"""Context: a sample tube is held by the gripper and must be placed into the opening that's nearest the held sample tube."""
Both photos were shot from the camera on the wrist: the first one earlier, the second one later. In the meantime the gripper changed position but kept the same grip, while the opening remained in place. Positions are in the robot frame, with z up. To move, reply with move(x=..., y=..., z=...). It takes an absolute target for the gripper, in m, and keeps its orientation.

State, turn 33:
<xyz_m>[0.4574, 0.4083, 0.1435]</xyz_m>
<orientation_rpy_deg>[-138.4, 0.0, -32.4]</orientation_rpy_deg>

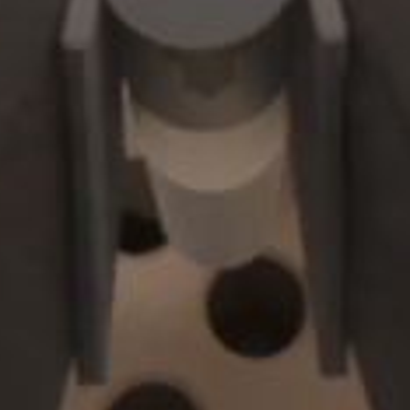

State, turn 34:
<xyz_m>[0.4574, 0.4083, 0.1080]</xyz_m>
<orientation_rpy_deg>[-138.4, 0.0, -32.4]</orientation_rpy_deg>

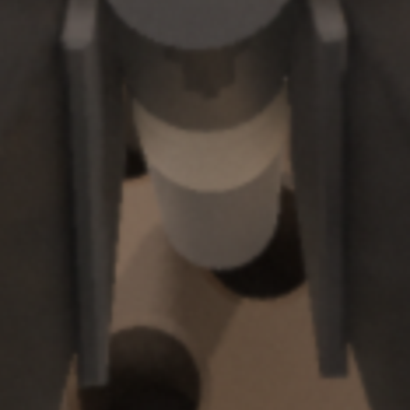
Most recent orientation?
[-138.4, 0.0, -32.4]
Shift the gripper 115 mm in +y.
move(x=0.4574, y=0.5233, z=0.1080)
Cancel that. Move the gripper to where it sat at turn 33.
move(x=0.4574, y=0.4083, z=0.1435)
